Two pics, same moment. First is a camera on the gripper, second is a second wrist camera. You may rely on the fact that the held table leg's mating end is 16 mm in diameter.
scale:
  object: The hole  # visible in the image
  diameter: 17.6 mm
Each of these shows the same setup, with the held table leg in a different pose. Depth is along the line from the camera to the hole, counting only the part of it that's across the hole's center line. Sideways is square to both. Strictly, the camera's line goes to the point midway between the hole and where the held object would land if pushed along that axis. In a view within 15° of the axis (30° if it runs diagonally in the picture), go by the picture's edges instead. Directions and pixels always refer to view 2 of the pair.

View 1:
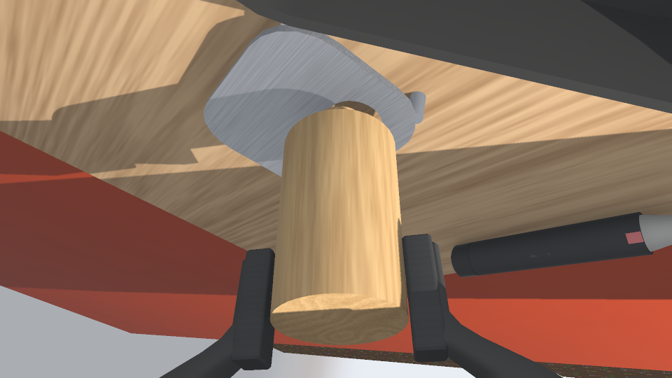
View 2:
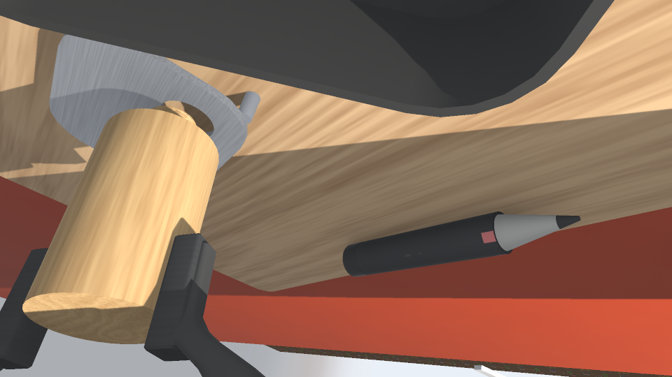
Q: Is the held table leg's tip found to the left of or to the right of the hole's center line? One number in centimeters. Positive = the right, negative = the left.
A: -0.35
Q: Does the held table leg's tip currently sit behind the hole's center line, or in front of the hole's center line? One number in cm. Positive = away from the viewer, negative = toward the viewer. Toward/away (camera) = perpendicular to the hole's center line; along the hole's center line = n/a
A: 0.28
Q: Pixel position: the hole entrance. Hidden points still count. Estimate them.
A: (187, 120)
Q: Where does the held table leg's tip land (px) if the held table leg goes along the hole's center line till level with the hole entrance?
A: (174, 119)

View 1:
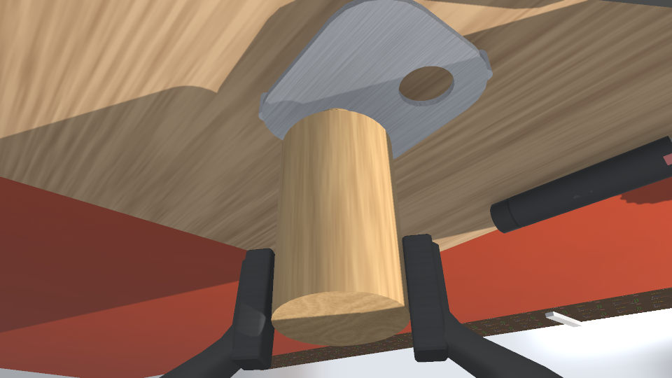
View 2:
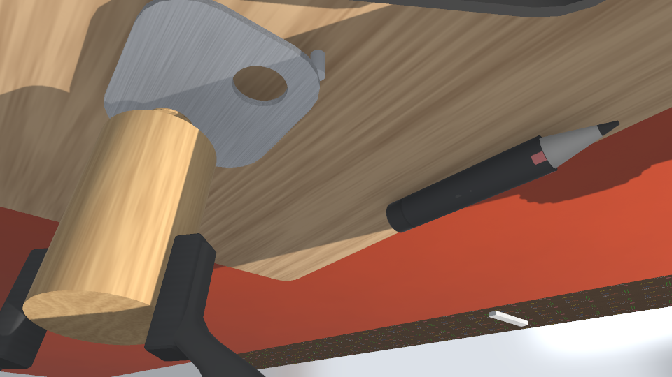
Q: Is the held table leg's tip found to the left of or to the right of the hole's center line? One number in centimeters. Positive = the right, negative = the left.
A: -2.50
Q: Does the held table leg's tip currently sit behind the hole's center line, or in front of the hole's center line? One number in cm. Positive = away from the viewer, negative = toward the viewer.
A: 1.61
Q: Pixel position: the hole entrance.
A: (260, 87)
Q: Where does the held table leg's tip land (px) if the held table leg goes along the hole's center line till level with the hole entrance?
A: (175, 102)

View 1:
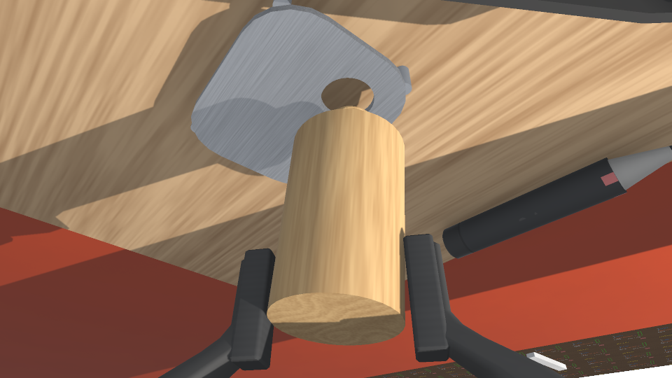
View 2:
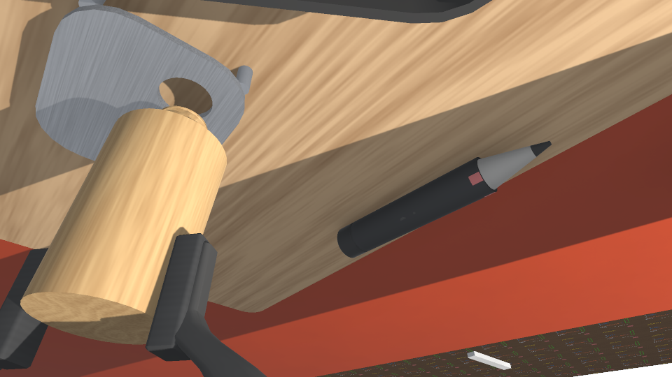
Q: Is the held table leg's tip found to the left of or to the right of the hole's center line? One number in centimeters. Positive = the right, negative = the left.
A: 0.17
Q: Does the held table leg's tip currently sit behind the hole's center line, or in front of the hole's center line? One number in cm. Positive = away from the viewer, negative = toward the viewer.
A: 0.11
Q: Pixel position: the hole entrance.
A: (185, 99)
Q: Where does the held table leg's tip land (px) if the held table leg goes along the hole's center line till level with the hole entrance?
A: (189, 103)

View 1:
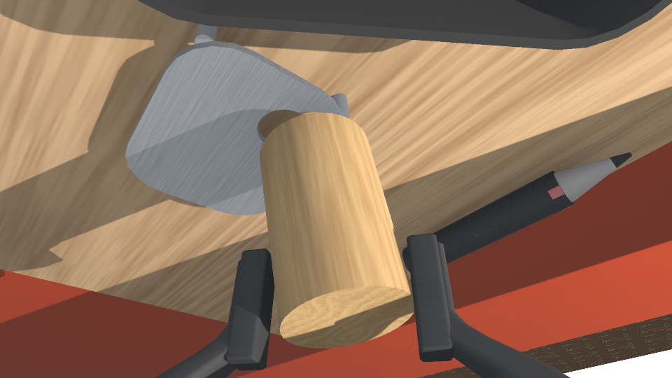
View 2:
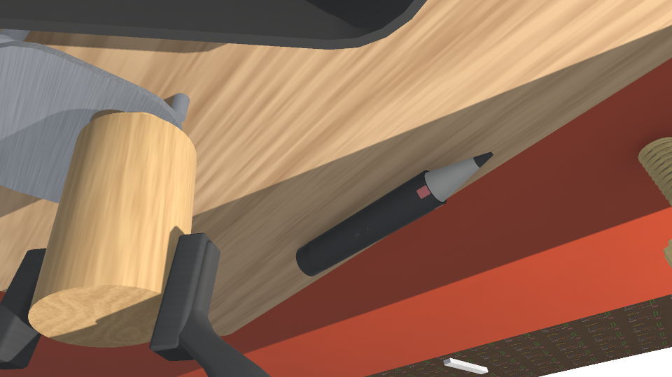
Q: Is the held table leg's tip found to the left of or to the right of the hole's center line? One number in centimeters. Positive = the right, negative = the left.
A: 0.64
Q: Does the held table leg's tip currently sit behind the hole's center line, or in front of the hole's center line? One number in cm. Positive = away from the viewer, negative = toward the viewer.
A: -0.49
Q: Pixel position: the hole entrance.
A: (119, 130)
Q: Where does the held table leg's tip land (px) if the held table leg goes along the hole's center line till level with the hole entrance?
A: (144, 127)

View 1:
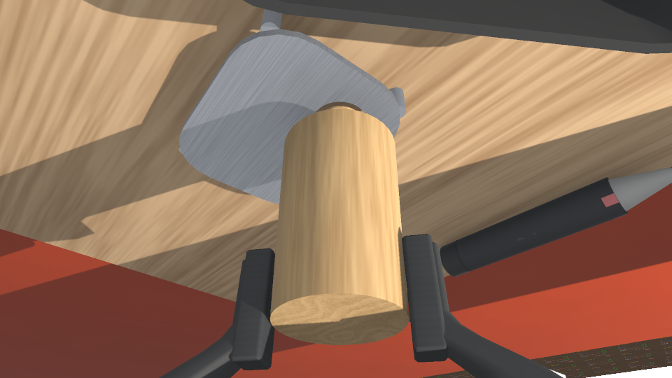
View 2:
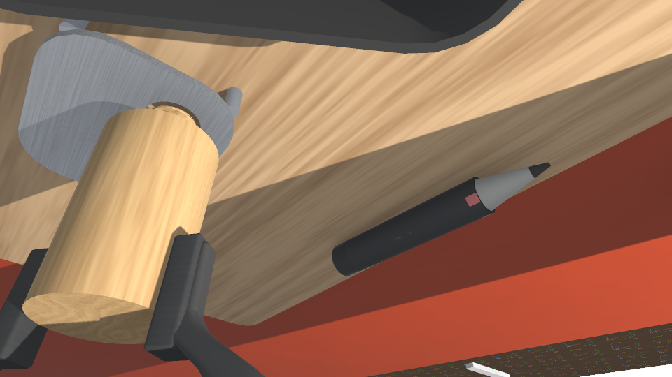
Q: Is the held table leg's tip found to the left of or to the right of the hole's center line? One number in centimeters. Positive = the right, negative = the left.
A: 0.00
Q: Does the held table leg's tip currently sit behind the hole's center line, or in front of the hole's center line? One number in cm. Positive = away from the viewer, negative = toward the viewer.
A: 0.00
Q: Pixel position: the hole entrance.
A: (172, 122)
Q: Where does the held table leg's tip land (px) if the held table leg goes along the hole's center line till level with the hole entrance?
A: (172, 123)
